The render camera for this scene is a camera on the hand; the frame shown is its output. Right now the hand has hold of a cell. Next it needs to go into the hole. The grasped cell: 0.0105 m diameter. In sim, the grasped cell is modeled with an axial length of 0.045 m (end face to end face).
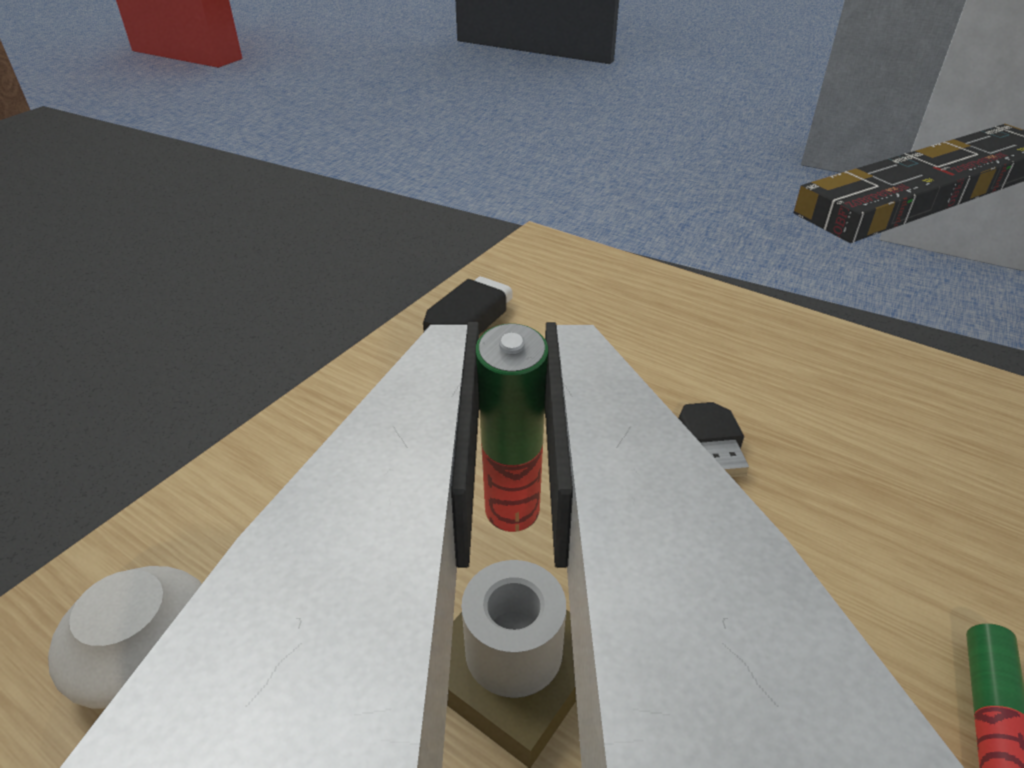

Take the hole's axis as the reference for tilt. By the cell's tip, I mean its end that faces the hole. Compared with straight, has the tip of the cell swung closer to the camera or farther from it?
farther
